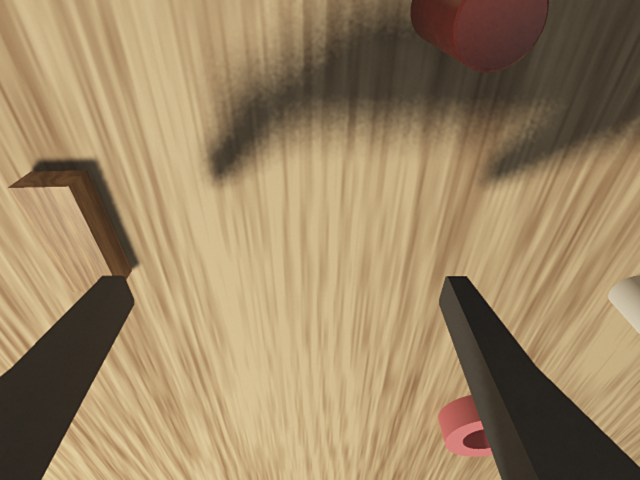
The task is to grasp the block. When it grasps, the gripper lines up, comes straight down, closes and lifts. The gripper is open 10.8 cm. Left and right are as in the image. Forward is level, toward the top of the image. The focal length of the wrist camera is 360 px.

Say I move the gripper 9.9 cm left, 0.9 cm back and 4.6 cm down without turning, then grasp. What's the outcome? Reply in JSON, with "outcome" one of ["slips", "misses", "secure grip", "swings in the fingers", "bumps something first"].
{"outcome": "secure grip"}
